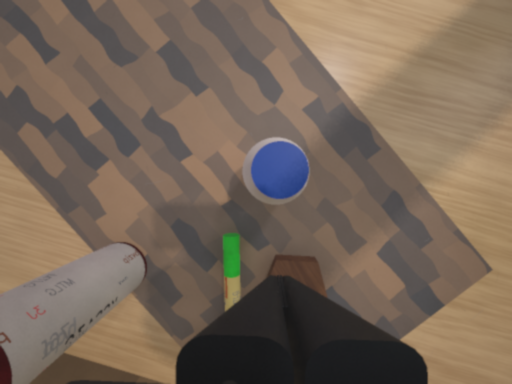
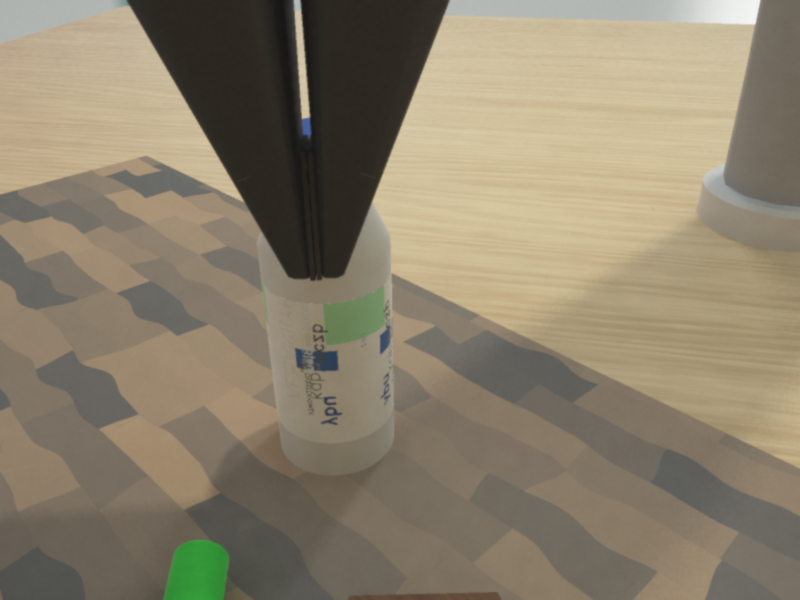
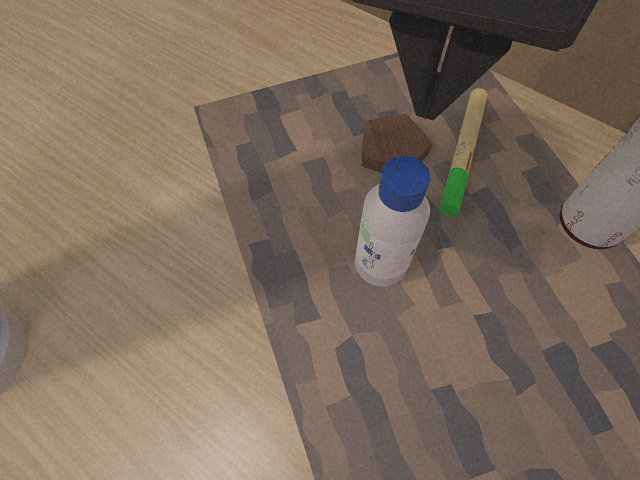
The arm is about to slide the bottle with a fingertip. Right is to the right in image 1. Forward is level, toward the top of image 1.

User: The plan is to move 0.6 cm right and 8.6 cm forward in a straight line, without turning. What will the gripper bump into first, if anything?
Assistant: The bottle
